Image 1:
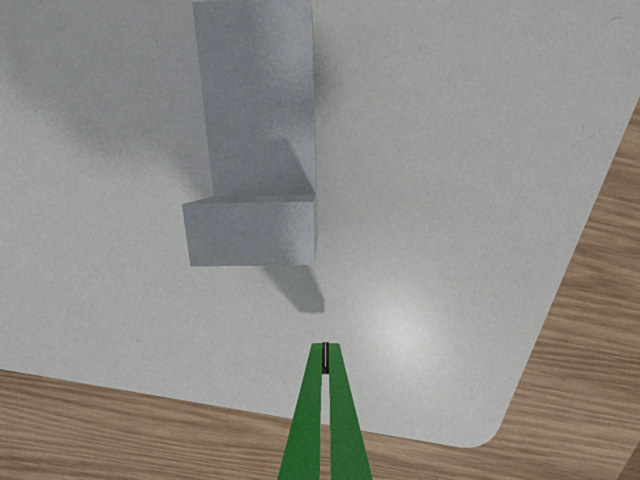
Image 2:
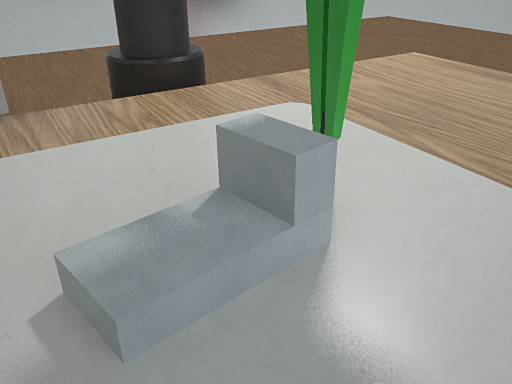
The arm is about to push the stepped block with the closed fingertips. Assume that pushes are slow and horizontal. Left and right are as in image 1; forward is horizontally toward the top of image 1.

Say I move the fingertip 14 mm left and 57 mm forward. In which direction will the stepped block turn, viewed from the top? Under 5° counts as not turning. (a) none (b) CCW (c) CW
a
